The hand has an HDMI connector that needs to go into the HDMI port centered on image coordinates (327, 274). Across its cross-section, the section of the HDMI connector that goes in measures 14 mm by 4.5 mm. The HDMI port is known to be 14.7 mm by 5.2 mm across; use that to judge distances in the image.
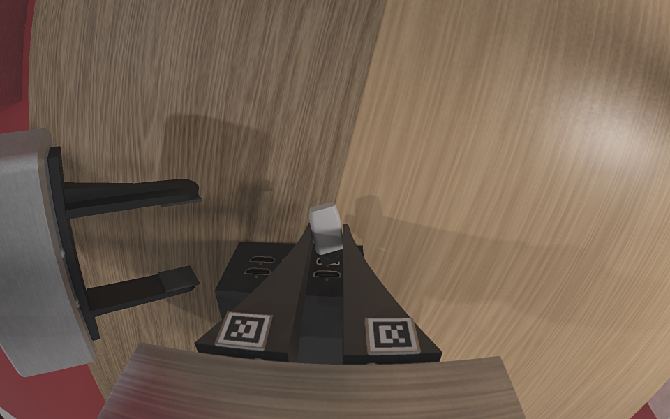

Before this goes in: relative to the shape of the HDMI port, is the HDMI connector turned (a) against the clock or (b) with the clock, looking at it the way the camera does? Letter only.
a
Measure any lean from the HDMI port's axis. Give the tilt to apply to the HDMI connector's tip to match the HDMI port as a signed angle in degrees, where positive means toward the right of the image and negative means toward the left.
-9°
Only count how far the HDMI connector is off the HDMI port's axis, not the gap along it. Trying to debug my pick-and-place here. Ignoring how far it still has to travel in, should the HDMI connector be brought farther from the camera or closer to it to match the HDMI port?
Closer
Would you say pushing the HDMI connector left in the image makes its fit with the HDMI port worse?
No
